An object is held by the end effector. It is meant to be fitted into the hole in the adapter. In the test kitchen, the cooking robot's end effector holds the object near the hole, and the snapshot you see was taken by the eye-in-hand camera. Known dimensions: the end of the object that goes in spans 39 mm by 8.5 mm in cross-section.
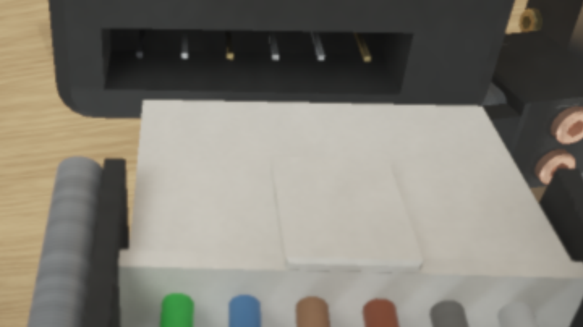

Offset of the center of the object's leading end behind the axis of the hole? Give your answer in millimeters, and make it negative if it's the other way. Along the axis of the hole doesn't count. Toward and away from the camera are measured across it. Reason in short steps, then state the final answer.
Leading end at (306, 132), hole at (253, 62)
Gap along the axis ≈ 12.2 mm
Pushed straight in, it lands at (295, 81)
Its miss has a component of 26.8 px away from the viewer
Scale that way ≈ 6.64 px/mm
Offset = 26.8 / 6.64 = 4.0 mm
So: 4.0
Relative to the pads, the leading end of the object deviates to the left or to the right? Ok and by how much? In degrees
0°
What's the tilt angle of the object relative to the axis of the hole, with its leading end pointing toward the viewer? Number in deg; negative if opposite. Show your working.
If it were straight, the object would be seen about 35° from end-on
It's seen about 35° from end-on
Its rear end leans 35 - 35 = 0°
So: 0
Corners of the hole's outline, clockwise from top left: (101, 27), (413, 32), (399, 95), (103, 89)
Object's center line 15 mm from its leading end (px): (324, 212)
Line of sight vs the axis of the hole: 29°
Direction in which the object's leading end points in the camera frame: [0.04, -0.60, 0.80]
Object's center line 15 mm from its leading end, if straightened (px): (324, 212)
